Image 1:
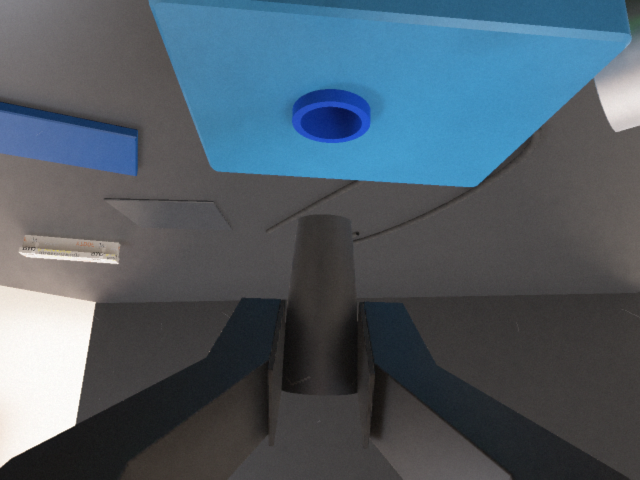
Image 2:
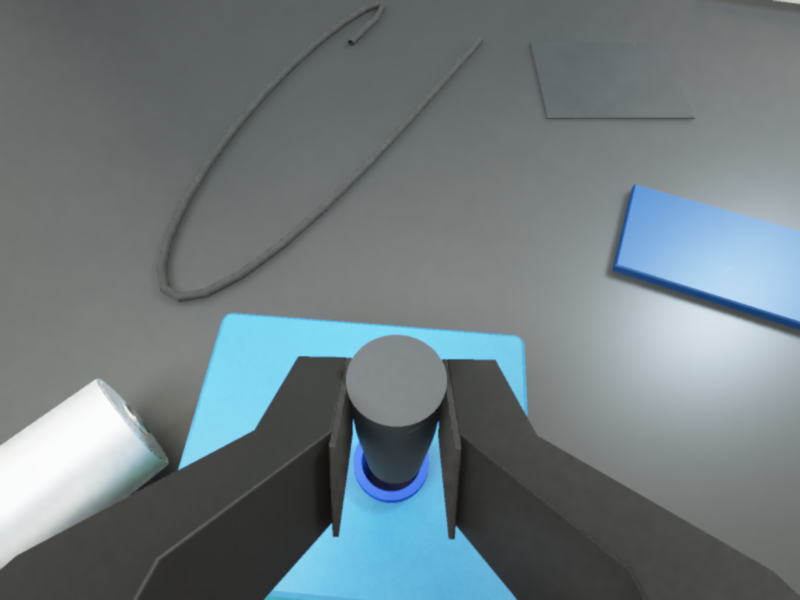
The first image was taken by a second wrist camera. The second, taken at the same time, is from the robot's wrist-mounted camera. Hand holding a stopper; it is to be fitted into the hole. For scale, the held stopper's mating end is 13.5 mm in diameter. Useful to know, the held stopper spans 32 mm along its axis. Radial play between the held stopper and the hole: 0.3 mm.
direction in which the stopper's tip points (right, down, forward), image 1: [0.03, -0.98, 0.21]
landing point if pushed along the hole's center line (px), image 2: (394, 485)
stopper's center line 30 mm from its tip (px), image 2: (396, 385)
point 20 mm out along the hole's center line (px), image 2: (391, 434)
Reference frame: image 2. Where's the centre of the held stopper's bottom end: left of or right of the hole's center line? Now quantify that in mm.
right, 1 mm
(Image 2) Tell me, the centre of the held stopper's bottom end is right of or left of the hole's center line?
right
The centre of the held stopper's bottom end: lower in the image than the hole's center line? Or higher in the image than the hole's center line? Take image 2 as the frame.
lower
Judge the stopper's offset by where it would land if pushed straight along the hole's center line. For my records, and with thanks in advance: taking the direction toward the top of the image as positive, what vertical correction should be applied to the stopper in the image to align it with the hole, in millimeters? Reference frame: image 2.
+6 mm
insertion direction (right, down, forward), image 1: [0.03, -0.96, 0.26]
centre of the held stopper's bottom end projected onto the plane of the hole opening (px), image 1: (328, 110)
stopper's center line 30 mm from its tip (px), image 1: (319, 376)
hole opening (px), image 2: (391, 460)
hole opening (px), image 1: (331, 124)
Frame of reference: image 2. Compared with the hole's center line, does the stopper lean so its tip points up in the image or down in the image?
down
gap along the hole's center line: 25 mm
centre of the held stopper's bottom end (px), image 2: (395, 454)
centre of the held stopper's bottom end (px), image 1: (324, 221)
